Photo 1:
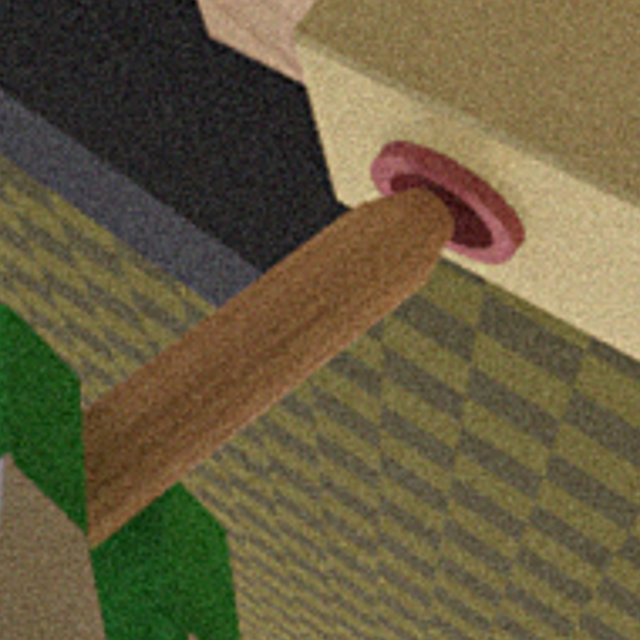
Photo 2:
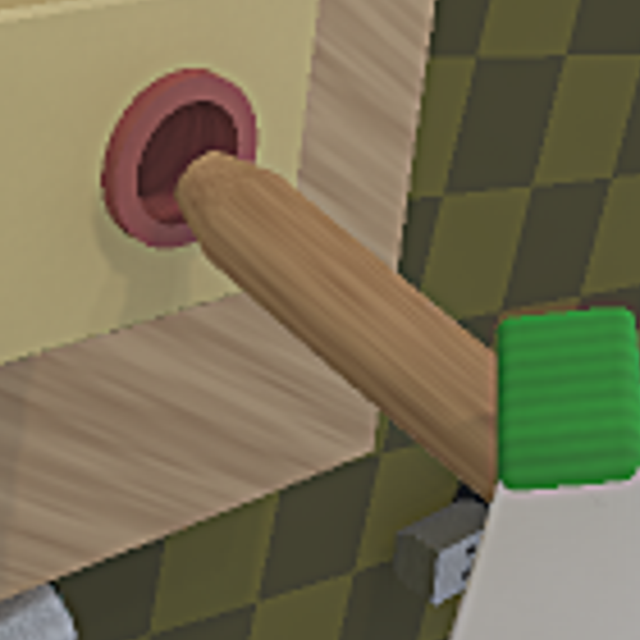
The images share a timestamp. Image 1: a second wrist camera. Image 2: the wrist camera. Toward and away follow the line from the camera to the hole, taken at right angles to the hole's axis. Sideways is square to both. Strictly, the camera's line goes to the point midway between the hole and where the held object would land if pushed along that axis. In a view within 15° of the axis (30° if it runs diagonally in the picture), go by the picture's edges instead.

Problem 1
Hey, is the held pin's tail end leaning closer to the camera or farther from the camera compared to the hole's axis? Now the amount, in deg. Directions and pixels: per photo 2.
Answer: farther, 17 degrees

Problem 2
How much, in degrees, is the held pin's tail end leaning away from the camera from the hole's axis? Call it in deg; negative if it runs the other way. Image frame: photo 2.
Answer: 17

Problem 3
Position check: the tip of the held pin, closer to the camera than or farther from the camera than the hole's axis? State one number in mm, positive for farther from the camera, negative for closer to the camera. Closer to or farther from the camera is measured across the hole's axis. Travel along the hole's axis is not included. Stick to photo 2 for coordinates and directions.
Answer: 1

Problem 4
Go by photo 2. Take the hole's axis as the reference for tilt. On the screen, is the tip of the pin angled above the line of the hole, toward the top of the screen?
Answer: Yes

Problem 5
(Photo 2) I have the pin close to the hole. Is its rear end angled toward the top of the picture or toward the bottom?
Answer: Bottom

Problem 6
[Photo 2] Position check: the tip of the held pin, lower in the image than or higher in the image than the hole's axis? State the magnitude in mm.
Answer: 0 mm

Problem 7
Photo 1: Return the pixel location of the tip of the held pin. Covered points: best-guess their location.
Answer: (429, 214)

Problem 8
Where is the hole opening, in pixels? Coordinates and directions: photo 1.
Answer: (440, 211)

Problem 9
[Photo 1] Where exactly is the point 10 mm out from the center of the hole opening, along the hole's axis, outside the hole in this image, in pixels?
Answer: (359, 325)

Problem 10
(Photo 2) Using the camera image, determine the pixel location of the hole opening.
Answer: (188, 163)

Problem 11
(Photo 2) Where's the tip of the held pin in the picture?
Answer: (199, 178)

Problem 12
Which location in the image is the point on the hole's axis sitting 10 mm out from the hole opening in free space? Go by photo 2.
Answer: (296, 223)

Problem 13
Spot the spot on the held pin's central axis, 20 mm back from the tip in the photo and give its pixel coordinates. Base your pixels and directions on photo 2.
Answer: (436, 381)

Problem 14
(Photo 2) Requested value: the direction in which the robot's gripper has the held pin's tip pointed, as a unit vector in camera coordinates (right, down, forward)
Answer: [-0.76, -0.57, 0.31]

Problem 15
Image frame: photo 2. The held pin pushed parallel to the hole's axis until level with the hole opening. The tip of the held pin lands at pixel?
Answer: (190, 173)

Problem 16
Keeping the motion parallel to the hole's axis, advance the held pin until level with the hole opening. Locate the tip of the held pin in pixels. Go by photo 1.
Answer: (436, 204)

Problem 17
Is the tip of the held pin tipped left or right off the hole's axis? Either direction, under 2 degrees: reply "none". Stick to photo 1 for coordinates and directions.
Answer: right

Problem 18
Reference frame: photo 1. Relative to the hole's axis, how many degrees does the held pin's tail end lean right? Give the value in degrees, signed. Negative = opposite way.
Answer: -14
